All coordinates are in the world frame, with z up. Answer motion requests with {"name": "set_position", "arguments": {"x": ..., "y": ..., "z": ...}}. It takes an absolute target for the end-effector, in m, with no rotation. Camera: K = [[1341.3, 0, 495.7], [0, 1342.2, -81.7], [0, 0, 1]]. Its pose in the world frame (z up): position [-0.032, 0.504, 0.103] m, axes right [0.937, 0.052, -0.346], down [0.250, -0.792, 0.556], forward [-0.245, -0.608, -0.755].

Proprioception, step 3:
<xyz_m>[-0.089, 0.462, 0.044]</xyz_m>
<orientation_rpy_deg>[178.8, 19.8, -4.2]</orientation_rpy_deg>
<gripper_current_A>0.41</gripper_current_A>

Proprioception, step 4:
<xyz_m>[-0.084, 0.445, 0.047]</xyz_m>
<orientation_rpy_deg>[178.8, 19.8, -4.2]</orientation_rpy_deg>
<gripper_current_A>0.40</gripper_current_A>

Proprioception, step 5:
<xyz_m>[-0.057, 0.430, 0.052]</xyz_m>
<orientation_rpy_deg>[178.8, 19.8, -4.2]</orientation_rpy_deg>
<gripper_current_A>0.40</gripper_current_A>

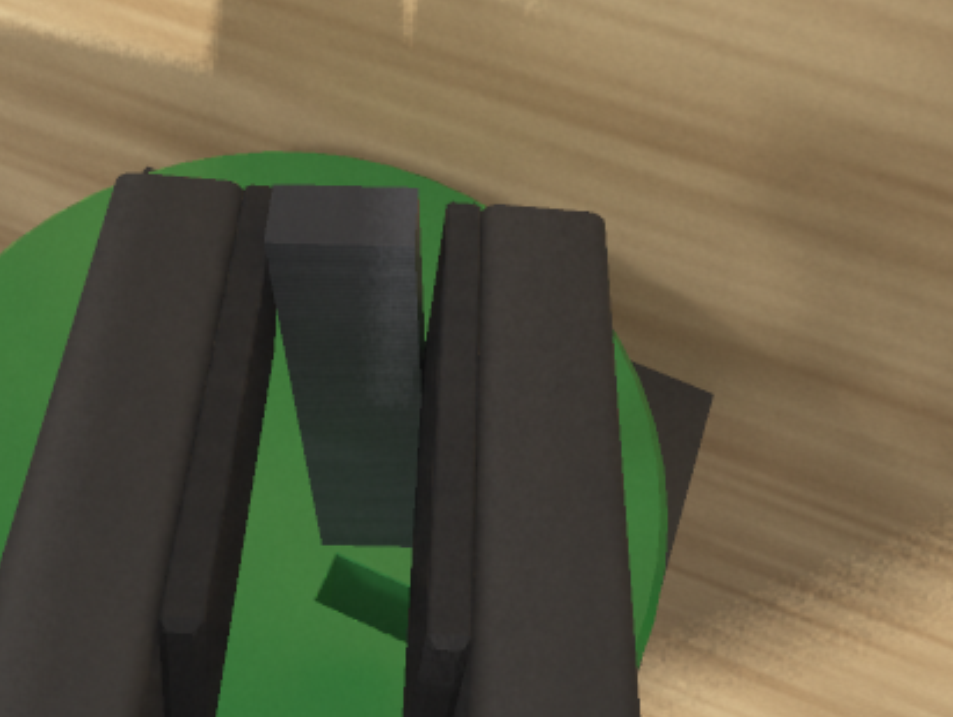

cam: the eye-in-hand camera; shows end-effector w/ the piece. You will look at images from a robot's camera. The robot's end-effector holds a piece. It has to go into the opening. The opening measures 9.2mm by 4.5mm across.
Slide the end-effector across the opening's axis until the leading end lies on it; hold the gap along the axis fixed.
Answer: {"name": "set_position", "arguments": {"x": -0.056, "y": 0.430, "z": 0.051}}

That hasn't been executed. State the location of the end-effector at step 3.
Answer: [-0.089, 0.462, 0.044]

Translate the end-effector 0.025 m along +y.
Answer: {"name": "set_position", "arguments": {"x": -0.057, "y": 0.455, "z": 0.052}}
